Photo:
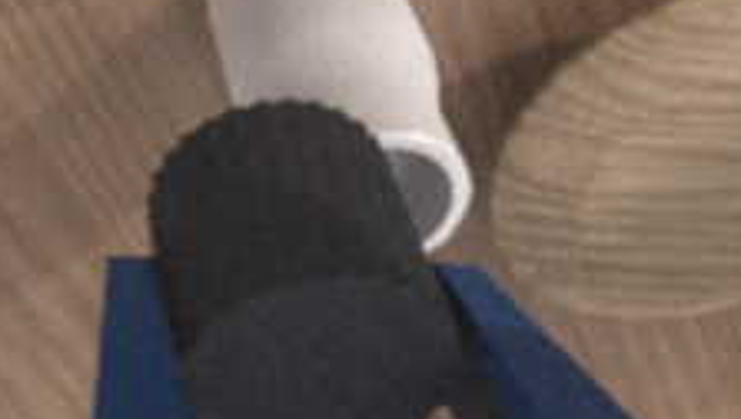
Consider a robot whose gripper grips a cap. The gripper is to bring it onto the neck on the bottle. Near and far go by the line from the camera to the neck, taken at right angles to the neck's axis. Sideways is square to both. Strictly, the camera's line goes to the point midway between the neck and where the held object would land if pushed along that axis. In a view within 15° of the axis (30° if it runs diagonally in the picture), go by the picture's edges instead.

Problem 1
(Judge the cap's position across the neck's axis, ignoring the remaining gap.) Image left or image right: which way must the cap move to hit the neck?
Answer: Image right
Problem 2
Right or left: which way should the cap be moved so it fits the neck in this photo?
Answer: right
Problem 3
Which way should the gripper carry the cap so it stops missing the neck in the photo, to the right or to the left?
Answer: It should carry it to the right.
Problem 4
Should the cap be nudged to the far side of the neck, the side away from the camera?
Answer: Yes
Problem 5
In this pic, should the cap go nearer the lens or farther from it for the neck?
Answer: Farther
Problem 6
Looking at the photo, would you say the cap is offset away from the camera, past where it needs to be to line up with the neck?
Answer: No
